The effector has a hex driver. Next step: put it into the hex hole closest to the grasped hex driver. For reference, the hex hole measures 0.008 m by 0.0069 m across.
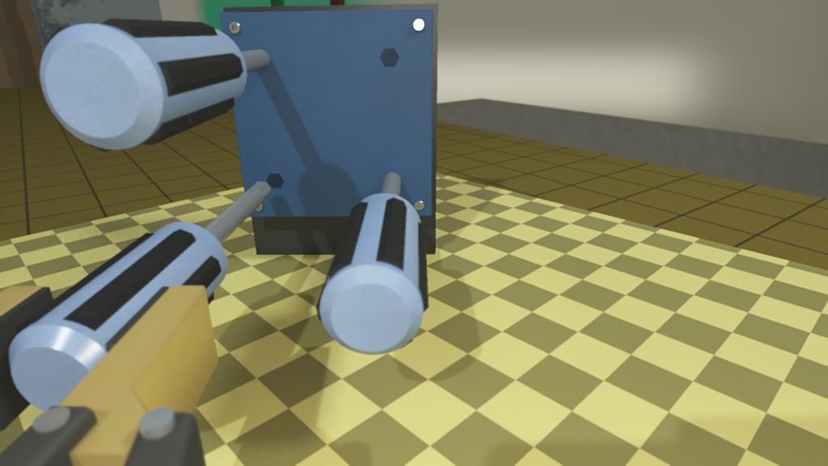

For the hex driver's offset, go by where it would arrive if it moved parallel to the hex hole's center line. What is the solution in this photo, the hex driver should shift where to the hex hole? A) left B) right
B
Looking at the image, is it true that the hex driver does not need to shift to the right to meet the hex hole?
No
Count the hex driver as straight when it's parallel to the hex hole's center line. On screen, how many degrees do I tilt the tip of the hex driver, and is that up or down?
2°, down
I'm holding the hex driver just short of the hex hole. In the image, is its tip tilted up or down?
Up
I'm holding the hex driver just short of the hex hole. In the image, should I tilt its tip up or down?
Down
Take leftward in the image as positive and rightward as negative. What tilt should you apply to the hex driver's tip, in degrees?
4°
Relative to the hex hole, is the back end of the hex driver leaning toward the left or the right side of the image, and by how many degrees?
Toward the left side, 4 degrees
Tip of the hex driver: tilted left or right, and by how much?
Right by 4°
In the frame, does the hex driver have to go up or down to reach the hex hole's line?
It has to go up in the frame.
